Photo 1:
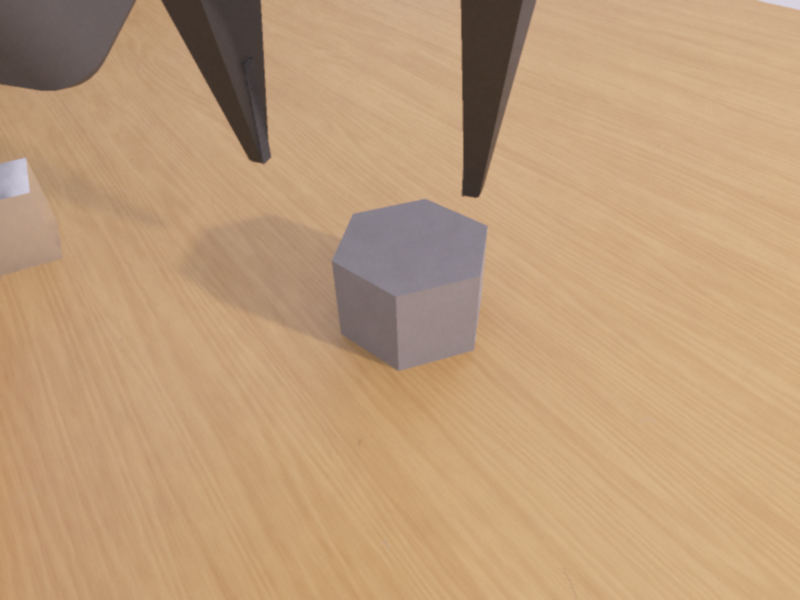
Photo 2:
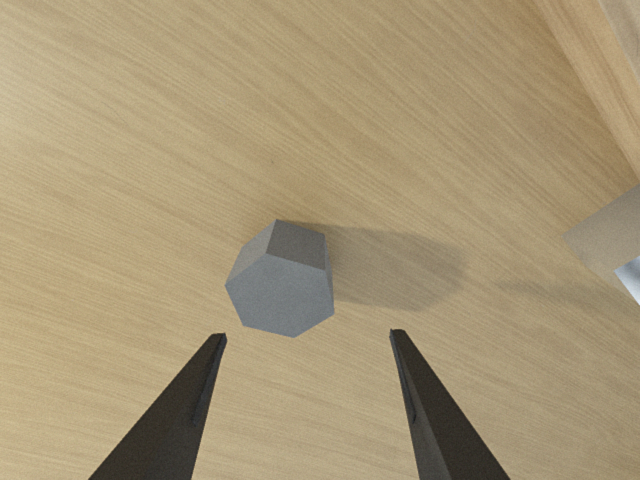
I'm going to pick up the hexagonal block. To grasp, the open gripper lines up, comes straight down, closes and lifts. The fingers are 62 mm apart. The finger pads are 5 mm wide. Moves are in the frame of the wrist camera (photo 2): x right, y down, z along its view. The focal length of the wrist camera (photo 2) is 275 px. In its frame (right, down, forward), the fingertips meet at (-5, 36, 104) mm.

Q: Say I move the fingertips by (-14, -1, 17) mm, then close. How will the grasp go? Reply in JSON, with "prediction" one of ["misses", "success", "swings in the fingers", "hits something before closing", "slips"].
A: {"prediction": "misses"}
